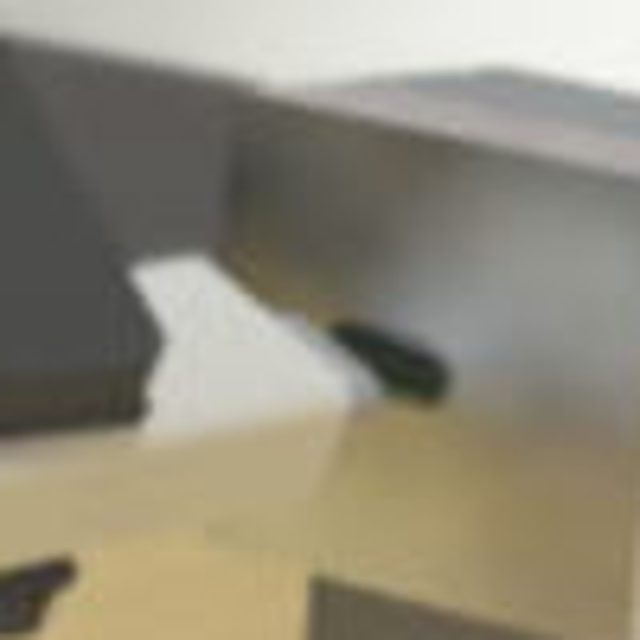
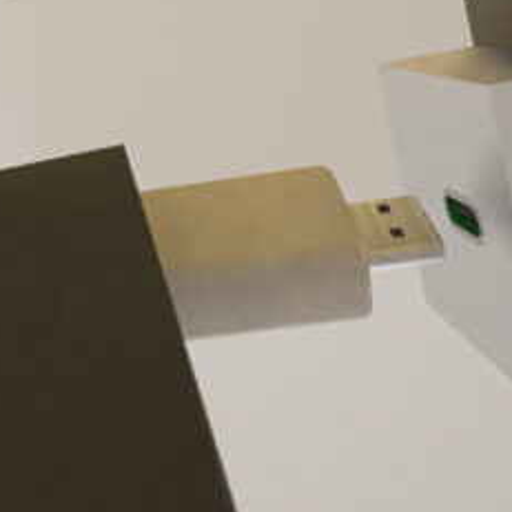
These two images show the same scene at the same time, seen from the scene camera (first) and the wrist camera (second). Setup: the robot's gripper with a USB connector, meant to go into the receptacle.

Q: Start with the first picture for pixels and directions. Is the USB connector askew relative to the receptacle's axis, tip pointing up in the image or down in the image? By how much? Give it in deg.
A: up, 2 deg
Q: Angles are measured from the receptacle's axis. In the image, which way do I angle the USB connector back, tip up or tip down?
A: Tip down
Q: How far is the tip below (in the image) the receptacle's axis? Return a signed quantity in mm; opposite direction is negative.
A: -0.5
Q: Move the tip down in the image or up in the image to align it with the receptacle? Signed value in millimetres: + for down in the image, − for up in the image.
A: 0.5
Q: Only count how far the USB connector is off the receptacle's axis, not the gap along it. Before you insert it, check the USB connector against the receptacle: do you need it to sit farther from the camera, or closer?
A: Closer
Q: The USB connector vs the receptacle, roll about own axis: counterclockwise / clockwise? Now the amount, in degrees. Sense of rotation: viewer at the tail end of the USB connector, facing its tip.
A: clockwise, 23 deg
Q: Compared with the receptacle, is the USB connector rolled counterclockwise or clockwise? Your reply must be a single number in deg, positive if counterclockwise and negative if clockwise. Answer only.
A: -23
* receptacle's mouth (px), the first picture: x=387, y=365
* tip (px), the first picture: x=331, y=364
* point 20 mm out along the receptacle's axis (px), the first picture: x=155, y=398
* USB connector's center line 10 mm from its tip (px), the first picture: x=217, y=386
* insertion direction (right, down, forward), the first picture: [0.62, -0.22, 0.75]
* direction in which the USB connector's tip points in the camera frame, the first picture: [0.61, -0.25, 0.75]
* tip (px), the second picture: x=428, y=226
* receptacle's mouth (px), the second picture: x=462, y=216
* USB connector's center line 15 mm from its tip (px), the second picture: x=260, y=249
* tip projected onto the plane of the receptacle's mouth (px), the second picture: x=468, y=220
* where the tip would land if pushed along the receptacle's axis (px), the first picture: x=370, y=359
